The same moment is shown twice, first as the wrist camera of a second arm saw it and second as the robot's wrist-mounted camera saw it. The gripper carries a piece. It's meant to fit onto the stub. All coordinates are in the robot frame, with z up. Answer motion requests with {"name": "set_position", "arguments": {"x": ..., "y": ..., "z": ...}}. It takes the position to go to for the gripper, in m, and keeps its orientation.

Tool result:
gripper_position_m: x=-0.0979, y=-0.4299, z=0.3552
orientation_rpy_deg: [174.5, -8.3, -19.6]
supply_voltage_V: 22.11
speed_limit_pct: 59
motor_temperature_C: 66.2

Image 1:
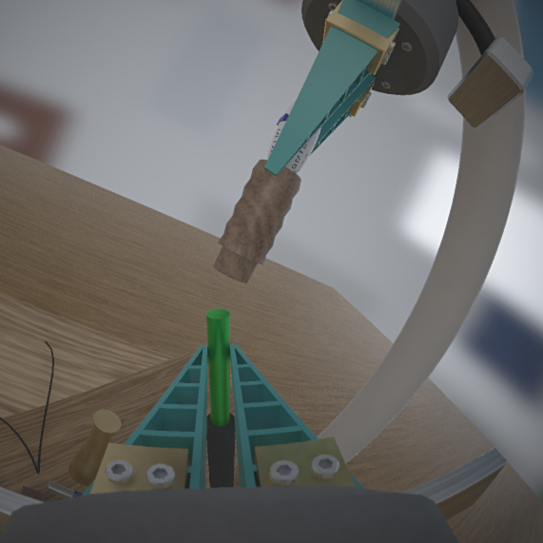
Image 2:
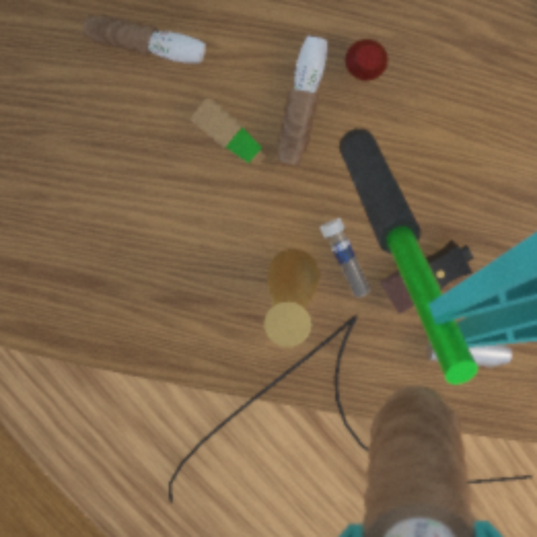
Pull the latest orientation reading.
[174.5, -8.3, -19.6]
